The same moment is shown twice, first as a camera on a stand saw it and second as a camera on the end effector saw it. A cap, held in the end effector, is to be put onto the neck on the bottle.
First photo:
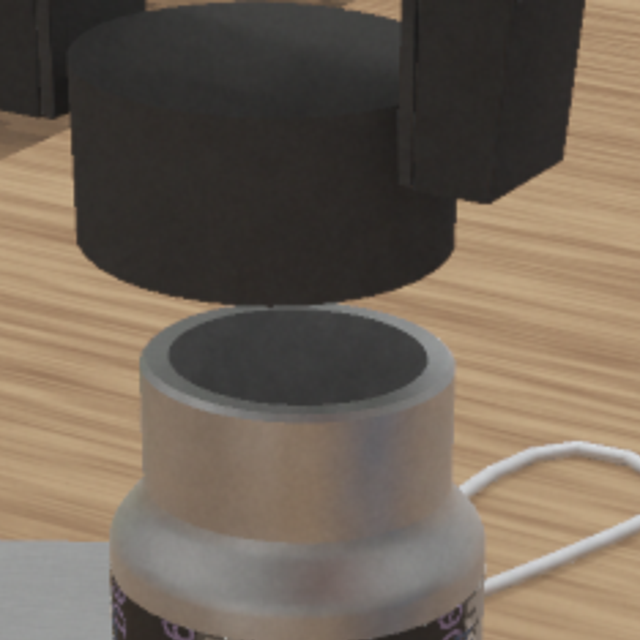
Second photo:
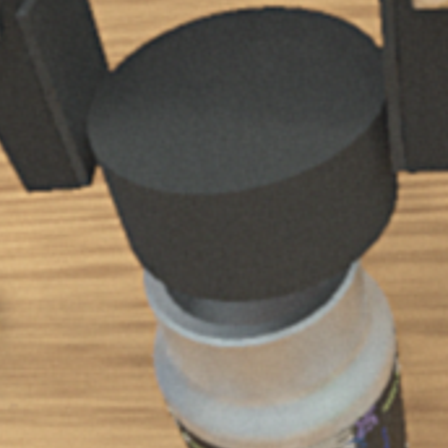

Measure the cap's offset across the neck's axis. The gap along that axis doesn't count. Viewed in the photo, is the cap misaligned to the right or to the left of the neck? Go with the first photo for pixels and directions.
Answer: Left
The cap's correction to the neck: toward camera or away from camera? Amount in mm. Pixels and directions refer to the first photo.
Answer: Toward camera, 2.4 mm.
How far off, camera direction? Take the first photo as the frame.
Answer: 2.4 mm too far from the camera.
